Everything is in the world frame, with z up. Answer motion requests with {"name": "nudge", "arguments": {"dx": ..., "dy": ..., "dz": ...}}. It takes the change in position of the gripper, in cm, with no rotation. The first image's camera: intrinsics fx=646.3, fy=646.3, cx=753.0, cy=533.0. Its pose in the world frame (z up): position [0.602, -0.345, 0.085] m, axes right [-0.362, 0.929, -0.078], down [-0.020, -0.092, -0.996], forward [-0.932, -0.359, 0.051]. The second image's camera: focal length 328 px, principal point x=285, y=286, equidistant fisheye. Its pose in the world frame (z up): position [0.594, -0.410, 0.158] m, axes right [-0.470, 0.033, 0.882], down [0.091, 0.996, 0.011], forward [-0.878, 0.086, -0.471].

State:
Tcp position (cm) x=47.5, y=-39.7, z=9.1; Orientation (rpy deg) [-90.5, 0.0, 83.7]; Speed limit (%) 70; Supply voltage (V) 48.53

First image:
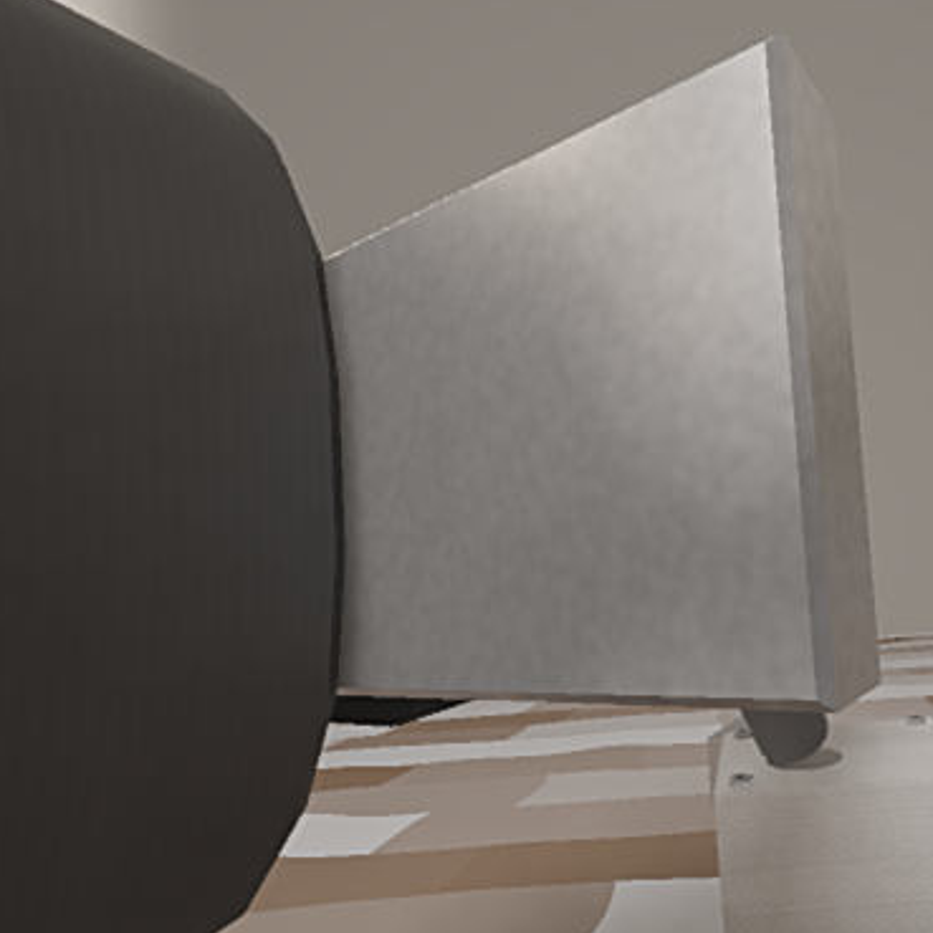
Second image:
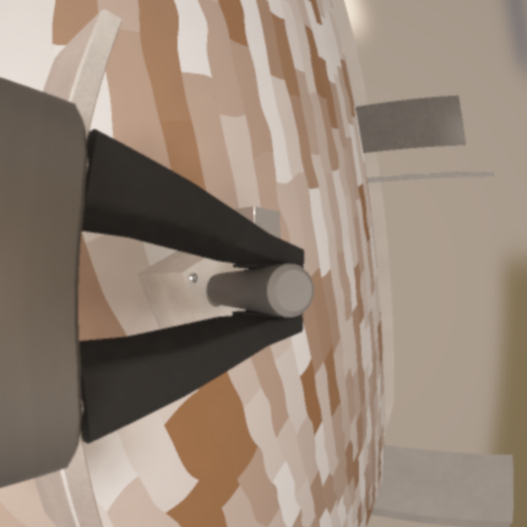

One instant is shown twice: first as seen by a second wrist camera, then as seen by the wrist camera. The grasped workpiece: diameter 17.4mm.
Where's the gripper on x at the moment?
47.5
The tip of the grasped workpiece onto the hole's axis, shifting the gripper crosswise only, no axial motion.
{"name": "nudge", "arguments": {"dx": -0.2, "dy": 0.1, "dz": 0.0}}
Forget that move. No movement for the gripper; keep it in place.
{"name": "nudge", "arguments": {"dx": 0.0, "dy": 0.0, "dz": 0.0}}
